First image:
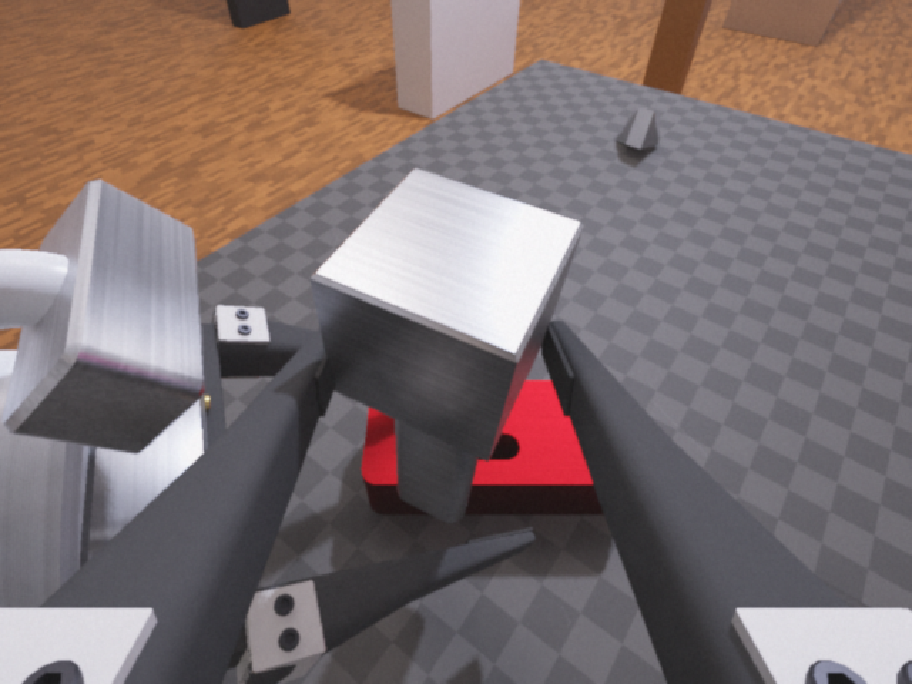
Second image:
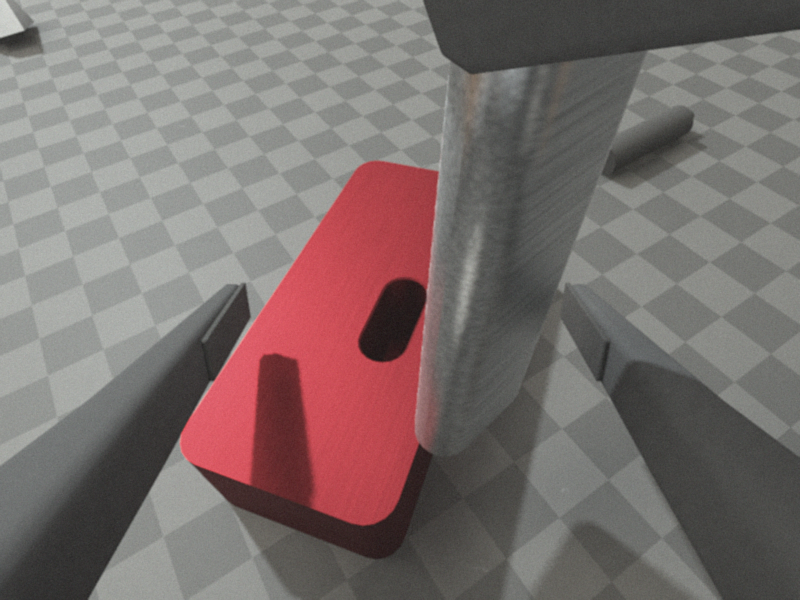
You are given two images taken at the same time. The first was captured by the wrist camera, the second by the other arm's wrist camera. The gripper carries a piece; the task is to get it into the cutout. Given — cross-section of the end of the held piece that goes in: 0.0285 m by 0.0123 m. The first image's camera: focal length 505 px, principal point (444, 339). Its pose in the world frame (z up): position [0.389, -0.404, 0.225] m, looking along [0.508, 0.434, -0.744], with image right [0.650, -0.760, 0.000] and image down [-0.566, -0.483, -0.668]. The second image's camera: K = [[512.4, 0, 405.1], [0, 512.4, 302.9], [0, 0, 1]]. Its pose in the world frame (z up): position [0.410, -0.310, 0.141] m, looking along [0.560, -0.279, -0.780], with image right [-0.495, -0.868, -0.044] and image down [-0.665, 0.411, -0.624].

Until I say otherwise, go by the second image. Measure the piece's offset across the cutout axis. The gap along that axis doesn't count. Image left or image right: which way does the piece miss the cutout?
Image right
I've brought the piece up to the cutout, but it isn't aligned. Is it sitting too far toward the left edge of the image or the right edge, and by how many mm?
The right edge, 17.5 mm
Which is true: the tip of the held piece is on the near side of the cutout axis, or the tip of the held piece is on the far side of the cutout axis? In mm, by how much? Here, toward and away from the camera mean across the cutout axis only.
near side, 30.5 mm
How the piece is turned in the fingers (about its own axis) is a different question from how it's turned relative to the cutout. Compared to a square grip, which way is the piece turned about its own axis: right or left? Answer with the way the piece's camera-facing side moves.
left
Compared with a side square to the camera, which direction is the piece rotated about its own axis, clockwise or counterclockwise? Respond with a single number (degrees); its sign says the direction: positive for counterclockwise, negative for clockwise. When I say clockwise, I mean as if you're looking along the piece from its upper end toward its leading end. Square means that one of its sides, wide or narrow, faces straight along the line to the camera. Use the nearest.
-28.6
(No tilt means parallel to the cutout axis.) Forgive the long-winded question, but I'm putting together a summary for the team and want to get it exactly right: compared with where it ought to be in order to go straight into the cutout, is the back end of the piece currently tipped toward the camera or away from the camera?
Away
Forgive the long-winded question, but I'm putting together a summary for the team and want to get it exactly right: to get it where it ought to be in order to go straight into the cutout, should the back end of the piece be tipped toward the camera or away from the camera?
Toward
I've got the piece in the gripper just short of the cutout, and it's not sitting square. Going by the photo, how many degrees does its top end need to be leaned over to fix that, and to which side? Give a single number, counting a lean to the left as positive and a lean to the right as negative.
4.3°
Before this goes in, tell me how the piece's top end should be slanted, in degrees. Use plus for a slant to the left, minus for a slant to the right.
+4.3°
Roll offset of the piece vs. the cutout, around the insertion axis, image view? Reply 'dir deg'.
cw 25.5
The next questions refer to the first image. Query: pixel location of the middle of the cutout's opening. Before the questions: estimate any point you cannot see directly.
(485, 446)
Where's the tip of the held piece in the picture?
(431, 497)
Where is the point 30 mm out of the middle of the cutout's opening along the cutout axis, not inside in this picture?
(490, 407)
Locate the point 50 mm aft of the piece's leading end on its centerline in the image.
(437, 436)
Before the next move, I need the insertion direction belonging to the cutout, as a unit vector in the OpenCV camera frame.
[0.00, 0.67, 0.74]
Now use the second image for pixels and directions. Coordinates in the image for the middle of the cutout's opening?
(394, 316)
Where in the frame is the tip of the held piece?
(468, 405)
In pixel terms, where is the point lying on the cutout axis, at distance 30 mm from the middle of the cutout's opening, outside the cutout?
(386, 236)
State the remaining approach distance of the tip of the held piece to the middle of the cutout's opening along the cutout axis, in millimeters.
7.1 mm
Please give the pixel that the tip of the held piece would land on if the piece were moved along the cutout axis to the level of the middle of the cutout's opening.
(466, 420)
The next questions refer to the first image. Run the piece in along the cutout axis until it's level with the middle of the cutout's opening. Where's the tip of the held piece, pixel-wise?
(431, 505)
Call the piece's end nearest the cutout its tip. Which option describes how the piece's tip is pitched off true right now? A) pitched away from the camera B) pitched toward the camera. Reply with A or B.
A
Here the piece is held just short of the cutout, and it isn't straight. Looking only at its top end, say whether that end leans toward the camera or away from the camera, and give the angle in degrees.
Toward the camera, 3.2°
